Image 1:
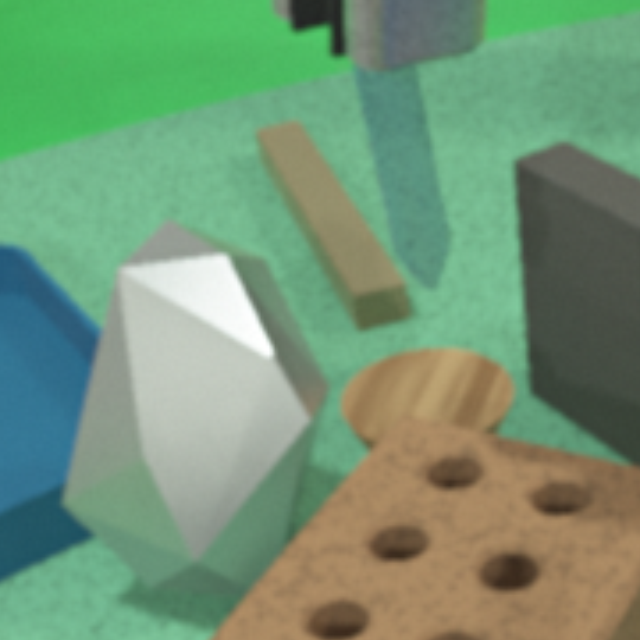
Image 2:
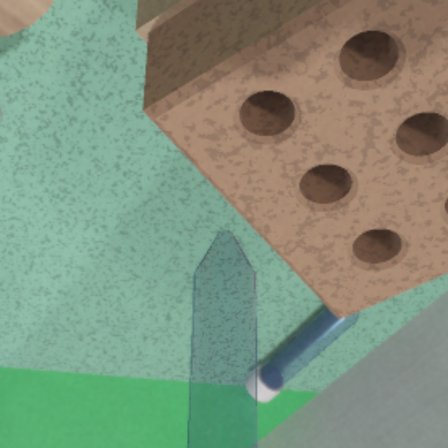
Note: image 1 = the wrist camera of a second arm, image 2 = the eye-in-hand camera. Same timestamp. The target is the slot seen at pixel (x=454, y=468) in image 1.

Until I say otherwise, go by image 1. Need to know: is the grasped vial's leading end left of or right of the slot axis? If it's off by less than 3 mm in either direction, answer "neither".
neither
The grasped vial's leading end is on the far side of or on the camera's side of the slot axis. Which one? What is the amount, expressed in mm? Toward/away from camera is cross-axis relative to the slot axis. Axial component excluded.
8 mm to the far side
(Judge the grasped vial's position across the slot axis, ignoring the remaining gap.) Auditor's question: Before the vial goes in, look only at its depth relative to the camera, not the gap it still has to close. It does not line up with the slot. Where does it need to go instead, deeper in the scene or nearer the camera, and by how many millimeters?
Nearer the camera, 8 mm
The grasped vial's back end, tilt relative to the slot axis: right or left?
Left
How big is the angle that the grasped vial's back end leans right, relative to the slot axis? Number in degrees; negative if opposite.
-5
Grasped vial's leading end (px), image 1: [431, 286]
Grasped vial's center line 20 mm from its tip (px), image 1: [409, 183]
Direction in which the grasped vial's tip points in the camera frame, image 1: [0.14, 0.70, 0.70]
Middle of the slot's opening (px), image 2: [267, 117]
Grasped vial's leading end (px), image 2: [225, 234]
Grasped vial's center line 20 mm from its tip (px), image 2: [223, 340]
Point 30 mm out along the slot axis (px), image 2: [273, 236]
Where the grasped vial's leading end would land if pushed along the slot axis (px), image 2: [224, 105]
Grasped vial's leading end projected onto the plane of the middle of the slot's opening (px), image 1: [448, 441]
